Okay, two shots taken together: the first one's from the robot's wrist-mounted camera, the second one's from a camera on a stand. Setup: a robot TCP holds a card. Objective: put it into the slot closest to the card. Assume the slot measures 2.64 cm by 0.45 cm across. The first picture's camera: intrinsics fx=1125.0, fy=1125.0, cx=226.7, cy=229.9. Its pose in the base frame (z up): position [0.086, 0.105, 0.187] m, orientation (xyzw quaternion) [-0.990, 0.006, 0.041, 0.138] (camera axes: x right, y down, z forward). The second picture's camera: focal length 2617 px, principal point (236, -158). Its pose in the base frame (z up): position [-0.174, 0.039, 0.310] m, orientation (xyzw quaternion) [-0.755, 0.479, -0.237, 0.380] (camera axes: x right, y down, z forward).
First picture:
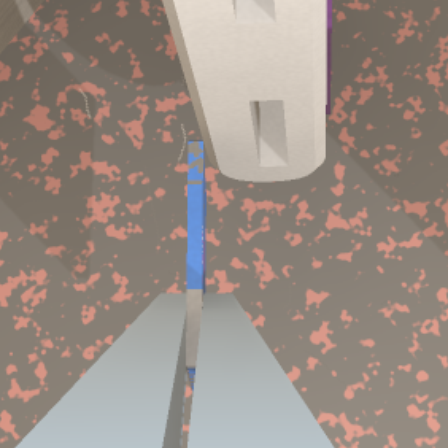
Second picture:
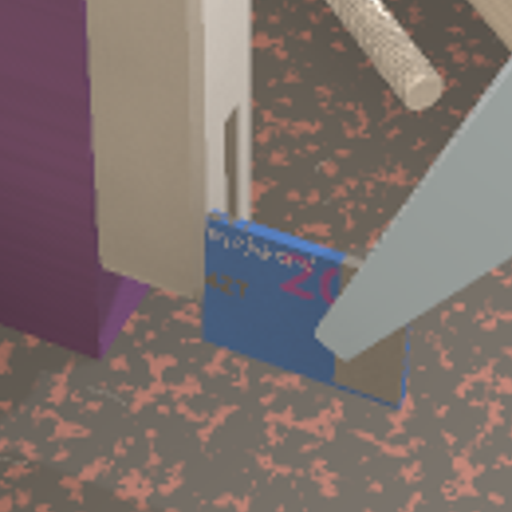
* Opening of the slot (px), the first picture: (270, 136)
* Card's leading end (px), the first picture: (197, 167)
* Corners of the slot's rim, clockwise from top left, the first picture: (248, 101), (283, 99), (288, 166), (259, 166)
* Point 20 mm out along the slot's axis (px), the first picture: (272, 273)
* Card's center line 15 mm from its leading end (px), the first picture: (197, 264)
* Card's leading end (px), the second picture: (206, 275)
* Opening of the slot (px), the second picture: (232, 177)
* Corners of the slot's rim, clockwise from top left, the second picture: (238, 103), (238, 231), (226, 250), (224, 121)
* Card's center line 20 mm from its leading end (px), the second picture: (330, 318)
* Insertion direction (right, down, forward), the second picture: [-0.90, -0.25, 0.35]
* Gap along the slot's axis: 0.0012 m
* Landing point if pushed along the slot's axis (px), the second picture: (199, 272)
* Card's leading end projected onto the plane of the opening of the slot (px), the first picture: (197, 160)
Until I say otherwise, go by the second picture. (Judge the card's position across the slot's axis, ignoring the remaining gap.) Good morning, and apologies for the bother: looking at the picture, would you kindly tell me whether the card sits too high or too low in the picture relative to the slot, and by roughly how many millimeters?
Too low, by 14.7 mm
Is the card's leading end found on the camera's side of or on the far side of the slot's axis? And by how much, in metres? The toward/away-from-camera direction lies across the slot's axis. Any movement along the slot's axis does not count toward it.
0.0005 m to the camera's side
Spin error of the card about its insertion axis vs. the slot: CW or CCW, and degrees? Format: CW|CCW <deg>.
CW 5
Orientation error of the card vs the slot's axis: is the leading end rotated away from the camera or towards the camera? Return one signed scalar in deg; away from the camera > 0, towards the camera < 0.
0
